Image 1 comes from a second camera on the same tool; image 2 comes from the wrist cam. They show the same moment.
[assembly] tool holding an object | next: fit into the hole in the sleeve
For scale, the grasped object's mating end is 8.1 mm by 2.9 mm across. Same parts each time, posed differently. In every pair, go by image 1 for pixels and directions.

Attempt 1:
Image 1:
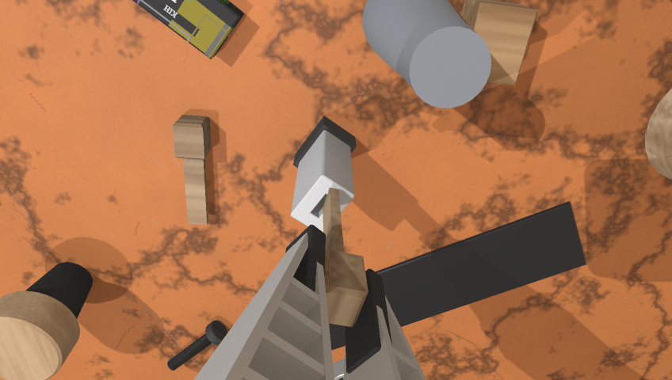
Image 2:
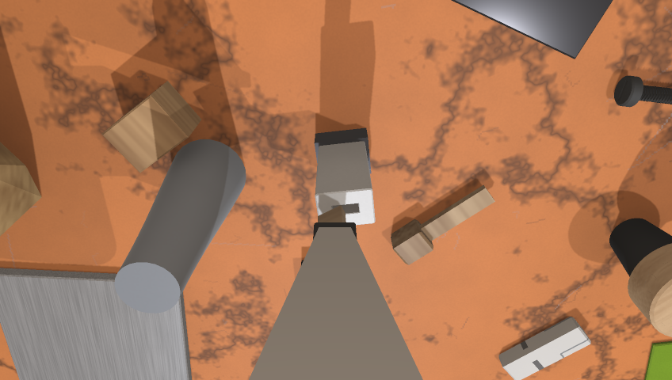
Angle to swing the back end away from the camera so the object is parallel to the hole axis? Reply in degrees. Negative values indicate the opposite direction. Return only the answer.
-4
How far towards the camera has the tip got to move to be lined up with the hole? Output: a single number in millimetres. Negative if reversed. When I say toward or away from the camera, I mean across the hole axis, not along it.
-3.7

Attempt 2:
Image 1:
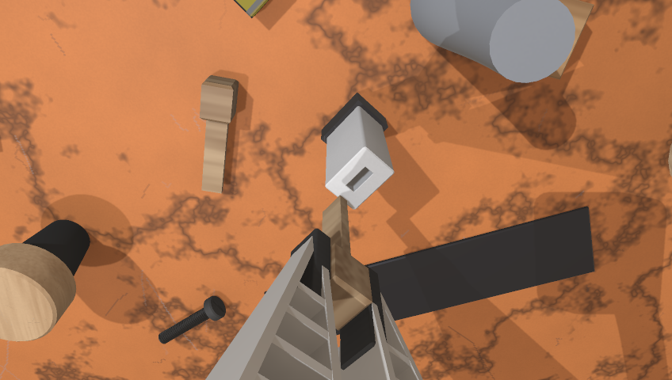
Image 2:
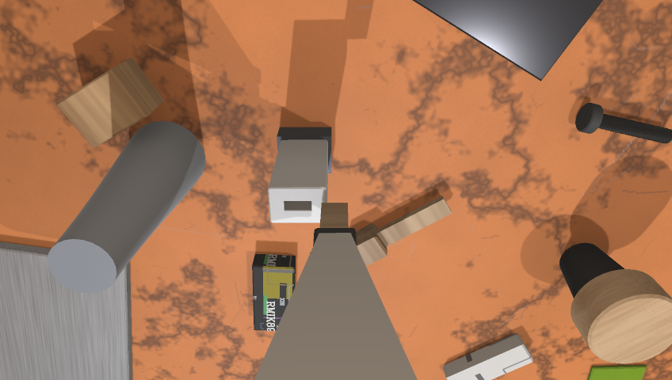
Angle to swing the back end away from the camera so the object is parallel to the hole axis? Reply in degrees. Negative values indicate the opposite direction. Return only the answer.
0
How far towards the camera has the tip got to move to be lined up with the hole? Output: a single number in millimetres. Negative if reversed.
8.2

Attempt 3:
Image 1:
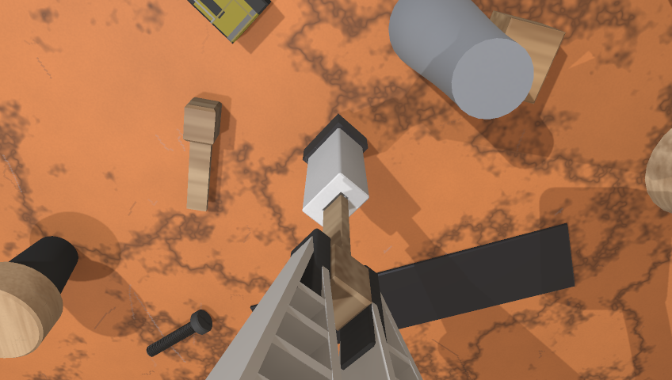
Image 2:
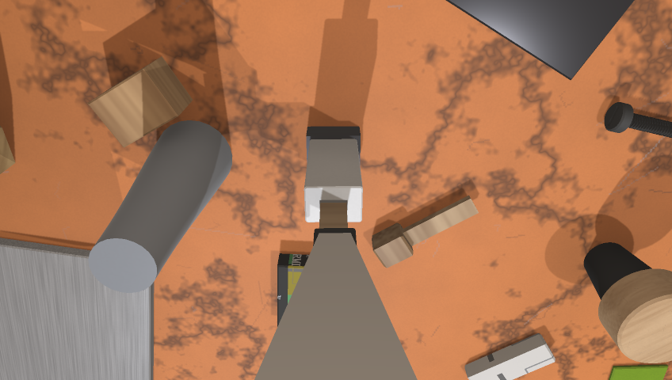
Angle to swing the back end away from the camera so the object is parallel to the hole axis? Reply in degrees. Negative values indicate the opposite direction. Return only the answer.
0
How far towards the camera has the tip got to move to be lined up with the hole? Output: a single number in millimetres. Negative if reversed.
0.0
